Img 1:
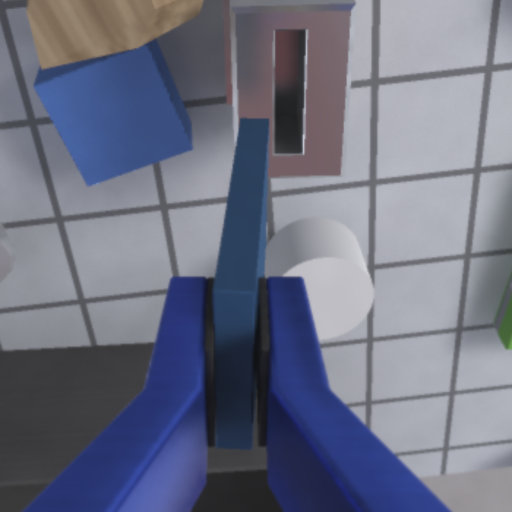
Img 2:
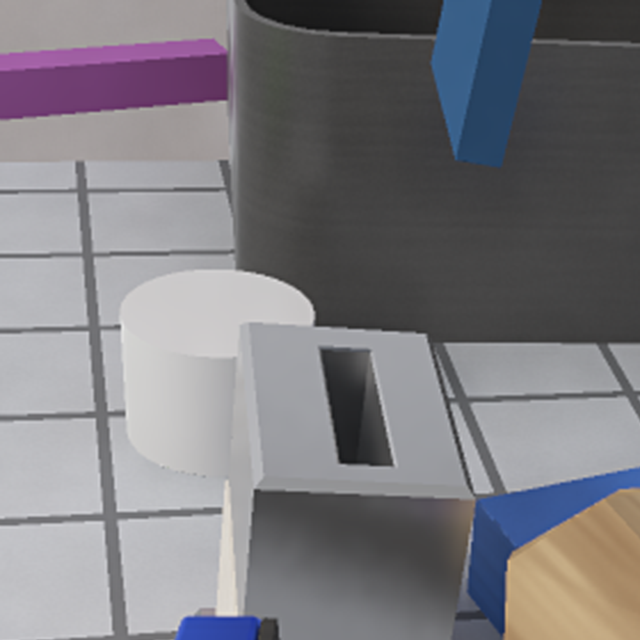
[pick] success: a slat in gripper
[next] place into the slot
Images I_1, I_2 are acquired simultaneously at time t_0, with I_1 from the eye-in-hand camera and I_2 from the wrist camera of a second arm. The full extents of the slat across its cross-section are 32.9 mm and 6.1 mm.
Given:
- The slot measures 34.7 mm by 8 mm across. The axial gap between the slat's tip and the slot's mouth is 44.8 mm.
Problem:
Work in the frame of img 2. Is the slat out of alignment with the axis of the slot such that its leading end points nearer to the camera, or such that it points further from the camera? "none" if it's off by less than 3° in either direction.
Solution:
none

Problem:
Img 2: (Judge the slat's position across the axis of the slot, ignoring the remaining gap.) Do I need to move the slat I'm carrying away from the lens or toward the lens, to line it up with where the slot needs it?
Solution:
I need to move it toward the lens.

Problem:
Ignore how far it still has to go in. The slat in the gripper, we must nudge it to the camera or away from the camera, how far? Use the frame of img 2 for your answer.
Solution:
To the camera, 4 mm.

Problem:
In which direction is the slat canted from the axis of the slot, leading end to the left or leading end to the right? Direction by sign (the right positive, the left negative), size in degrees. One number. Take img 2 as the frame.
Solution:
-4

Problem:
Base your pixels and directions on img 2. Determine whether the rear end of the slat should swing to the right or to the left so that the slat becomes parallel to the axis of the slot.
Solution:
left
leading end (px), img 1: (253, 187)
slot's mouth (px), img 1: (289, 95)
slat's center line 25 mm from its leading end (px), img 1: (247, 246)
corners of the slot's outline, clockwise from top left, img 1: (274, 31), (306, 30), (302, 153), (274, 154)
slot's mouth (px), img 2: (355, 403)
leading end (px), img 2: (463, 114)
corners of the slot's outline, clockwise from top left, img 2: (320, 347), (370, 350), (394, 465), (339, 462)
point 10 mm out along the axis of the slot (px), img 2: (363, 344)
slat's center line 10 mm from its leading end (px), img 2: (480, 42)
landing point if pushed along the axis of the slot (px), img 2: (421, 400)
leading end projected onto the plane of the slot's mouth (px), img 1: (250, 104)

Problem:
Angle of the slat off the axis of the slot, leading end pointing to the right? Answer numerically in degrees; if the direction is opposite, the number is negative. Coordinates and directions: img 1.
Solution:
4

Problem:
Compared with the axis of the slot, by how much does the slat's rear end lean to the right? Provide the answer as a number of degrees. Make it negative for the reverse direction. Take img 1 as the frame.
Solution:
-4

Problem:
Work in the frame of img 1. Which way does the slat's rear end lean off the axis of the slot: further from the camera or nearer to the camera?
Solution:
nearer
